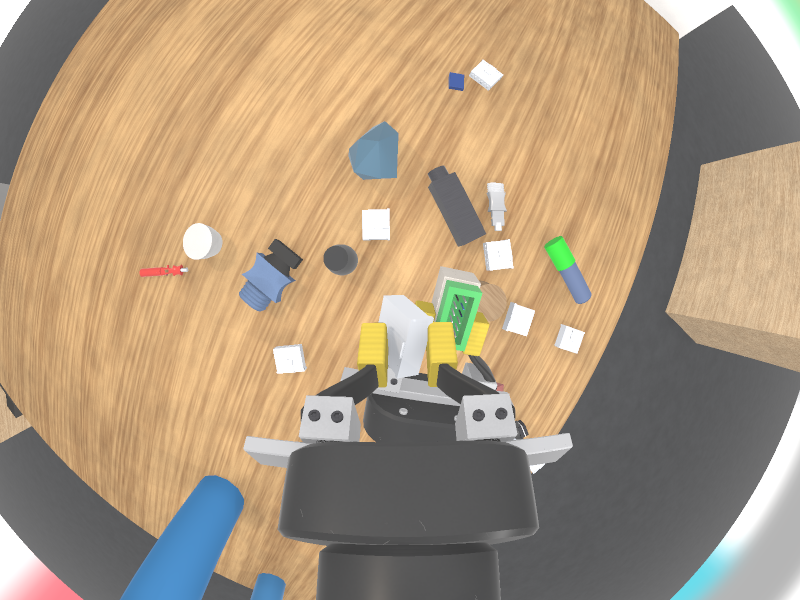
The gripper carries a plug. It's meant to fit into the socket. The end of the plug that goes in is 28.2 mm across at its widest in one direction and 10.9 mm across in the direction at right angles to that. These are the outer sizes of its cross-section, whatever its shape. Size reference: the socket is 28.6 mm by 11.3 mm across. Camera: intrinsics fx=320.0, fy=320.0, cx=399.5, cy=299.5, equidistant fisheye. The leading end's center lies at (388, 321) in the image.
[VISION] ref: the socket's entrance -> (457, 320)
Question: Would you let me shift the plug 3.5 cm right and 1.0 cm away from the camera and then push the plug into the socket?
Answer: No. Swing the plug's tail end 28° left and 12° toward the camera, pivoting on its leading end. Then make that move, and slide it straight in.
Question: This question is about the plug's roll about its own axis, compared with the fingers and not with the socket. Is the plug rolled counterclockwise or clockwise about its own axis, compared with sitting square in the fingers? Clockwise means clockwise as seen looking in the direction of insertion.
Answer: Clockwise
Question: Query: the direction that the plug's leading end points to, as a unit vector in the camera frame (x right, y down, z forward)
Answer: [-0.48, -0.42, 0.77]
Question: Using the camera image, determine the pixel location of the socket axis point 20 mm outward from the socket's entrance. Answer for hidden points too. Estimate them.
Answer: (463, 338)
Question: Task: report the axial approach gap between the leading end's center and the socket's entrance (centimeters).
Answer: 1.1
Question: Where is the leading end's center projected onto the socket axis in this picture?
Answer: (460, 329)
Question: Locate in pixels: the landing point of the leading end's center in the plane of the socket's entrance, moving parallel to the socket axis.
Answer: (389, 312)
